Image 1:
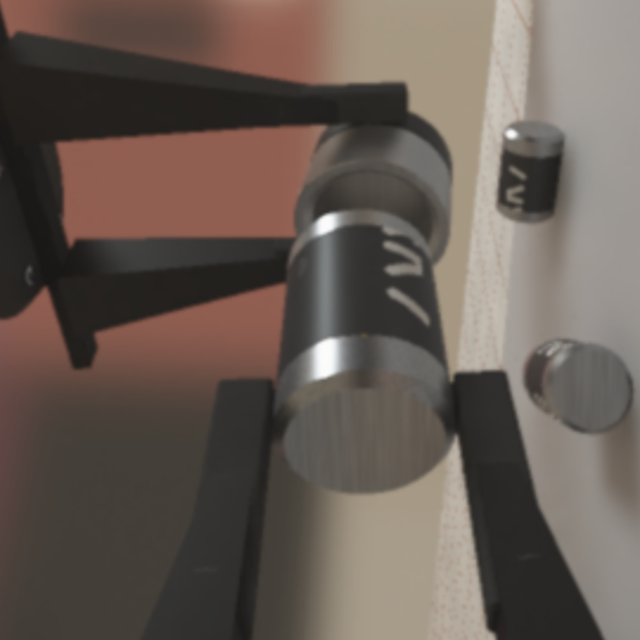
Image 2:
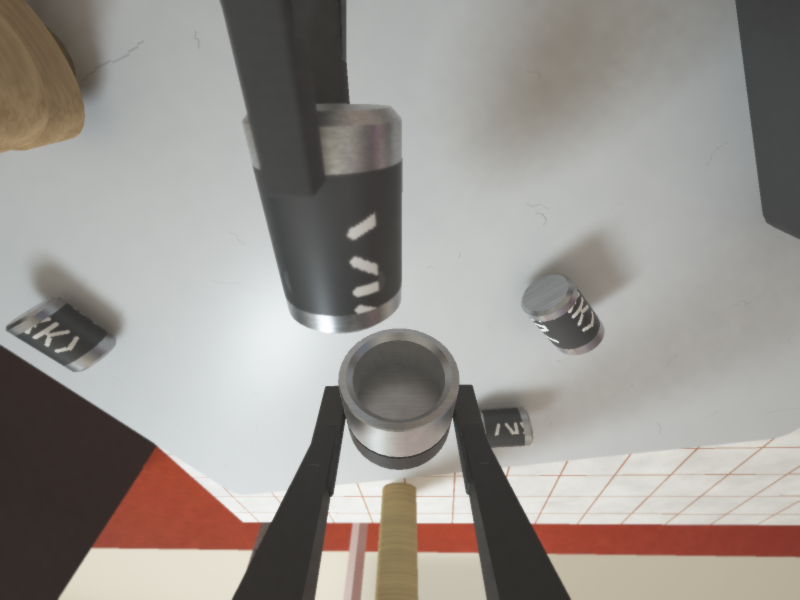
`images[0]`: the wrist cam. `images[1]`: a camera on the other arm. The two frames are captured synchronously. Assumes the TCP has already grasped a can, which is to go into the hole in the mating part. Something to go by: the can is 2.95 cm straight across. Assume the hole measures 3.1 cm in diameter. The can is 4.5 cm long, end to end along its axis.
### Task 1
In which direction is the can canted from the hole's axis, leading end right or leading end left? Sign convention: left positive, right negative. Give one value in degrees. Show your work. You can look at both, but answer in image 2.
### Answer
Leading end at (346, 302)
30 mm back along its center line: (333, 188)
If it were straight, that would be at (329, 194)
The difference has a component of 2.7 px right
At about 4.84 px/mm, that's 2.7 / 4.84 = 0.6 mm
Its rear end leans asin(0.6 / 30) = 1° that way, so its leading end points left
Answer: 1
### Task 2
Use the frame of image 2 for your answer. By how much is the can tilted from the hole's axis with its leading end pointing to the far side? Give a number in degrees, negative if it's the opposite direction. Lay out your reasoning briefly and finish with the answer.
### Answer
If it were straight, the can would be seen about 48° from end-on
It's seen about 56° from end-on
Its rear end leans 56 - 48 = 8° to the far side, so its leading end points to the near side
Answer: -8
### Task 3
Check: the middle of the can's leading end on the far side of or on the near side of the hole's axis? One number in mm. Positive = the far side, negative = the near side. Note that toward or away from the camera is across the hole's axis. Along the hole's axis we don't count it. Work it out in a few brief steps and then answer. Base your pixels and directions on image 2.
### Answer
Image 2: leading end at (346, 302), hole at (398, 372)
Image 1: leading end at (360, 261), hole at (371, 228)
Let g be the gap along the axis, d the offset away from image 2's camera, and s the offset to the right in image 2
s ≈ -13.6 mm
In image 2 it looks 18.3 mm out along the axis: 0.57 g + 0.82 d + 0.09 s = 18.3
In image 1 it looks 7.3 mm out along the axis: 0.6 g - 0.21 d + 0.77 s = 7.3
Solving: g = 30.5 mm, d = 2.6 mm
Answer: 2.6
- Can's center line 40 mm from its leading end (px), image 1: (364, 419)
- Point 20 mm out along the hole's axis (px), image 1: (361, 280)
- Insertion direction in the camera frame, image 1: [0.10, -0.53, 0.84]
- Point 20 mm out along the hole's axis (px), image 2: (398, 331)
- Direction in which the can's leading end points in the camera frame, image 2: [0.00, 0.83, 0.56]
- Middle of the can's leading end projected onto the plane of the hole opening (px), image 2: (357, 369)
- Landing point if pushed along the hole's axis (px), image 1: (375, 182)
